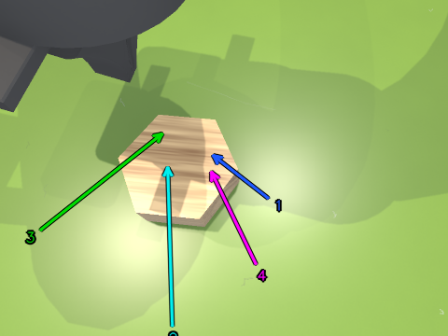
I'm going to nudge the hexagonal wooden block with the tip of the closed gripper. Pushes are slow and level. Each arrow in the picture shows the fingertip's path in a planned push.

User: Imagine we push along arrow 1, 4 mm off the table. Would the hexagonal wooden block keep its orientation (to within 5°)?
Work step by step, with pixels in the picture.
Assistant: The push goes from [267, 197] to [213, 155].
In the picture, it goes mostly left.
The center of mass is at [181, 170].
The push's line passes above the center of mass.
Pushing left, above the center of mass, turns it counterclockwise.
Answer: No.
